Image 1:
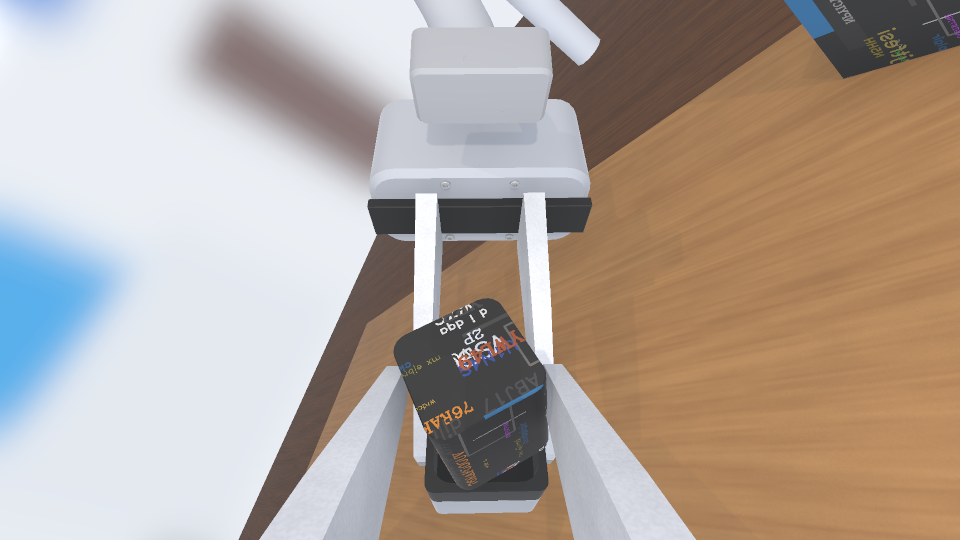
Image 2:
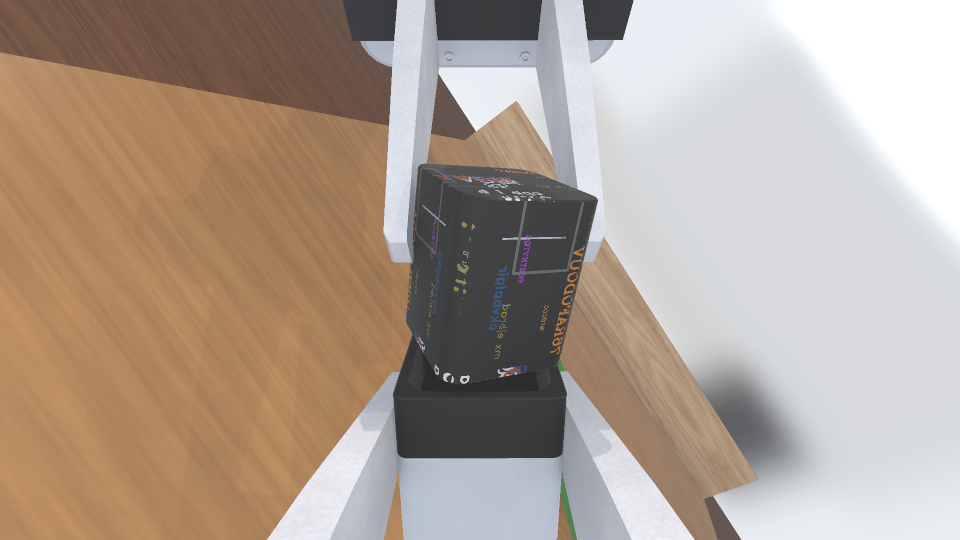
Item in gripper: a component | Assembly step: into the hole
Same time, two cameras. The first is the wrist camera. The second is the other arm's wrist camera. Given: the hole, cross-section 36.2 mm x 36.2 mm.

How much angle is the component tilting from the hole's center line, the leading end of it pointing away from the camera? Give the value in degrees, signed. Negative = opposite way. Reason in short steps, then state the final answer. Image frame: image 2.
Leading end at [479, 339]
30 mm back along its center line: [495, 236]
If it were straight, that would be at [479, 233]
The difference has a component of 2.1 px towards the camera
At about 0.9 px/mm, that's 2.1 / 0.9 = 2.3 mm
Its back end leans asin(2.3 / 30) = 4° that way, so its leading end points away from the camera
=> +4
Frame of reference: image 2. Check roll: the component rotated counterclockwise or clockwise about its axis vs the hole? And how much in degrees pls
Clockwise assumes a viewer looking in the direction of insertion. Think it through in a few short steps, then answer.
Across its leading end, its midline runs from [419, 347] to [532, 332]
Matched to the hole, that would run from [416, 331] to [541, 346]
So it's rolled about 26° counterclockwise
=> counterclockwise, 26 degrees
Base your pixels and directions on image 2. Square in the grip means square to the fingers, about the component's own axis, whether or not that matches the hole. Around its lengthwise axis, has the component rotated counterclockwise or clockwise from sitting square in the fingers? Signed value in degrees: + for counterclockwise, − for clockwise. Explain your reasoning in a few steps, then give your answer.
Across its leading end, its midline runs from [419, 347] to [532, 332]
Square in the fingers, that would run from [416, 331] to [541, 346]
So it's rolled about 25° counterclockwise
=> +25
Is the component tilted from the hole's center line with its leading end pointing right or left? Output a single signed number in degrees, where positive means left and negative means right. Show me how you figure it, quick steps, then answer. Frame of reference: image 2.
Leading end at [479, 339]
30 mm back along its center line: [495, 236]
If it were straight, that would be at [479, 233]
The difference has a component of 16.1 px right
At about 3.94 px/mm, that's 16.1 / 3.94 = 4.1 mm
Its back end leans asin(4.1 / 30) = 8° that way, so its leading end points left
=> +8
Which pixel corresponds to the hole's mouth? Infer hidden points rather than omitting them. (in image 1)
[485, 427]
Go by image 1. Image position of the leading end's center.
[485, 423]
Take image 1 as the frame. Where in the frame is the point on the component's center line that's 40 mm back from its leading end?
[468, 367]
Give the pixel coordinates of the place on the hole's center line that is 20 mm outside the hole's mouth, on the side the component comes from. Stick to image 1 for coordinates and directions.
[486, 408]
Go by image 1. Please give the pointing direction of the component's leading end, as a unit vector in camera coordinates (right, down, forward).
[0.13, 0.66, 0.74]
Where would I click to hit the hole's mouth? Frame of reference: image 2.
[479, 354]
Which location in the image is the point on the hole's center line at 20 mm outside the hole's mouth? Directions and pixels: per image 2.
[479, 287]
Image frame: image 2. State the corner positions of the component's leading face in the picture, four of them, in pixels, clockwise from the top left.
[400, 315], [504, 304], [567, 366], [443, 388]
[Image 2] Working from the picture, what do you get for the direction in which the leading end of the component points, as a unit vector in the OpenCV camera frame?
[-0.13, 0.92, 0.37]
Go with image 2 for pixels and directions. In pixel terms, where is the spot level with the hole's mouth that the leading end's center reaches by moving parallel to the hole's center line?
[479, 354]
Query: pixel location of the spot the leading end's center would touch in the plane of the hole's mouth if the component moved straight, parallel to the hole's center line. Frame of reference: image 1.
[485, 427]
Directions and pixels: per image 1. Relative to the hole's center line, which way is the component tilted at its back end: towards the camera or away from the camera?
away
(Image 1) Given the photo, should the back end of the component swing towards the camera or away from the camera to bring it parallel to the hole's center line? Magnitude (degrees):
towards, 4 degrees
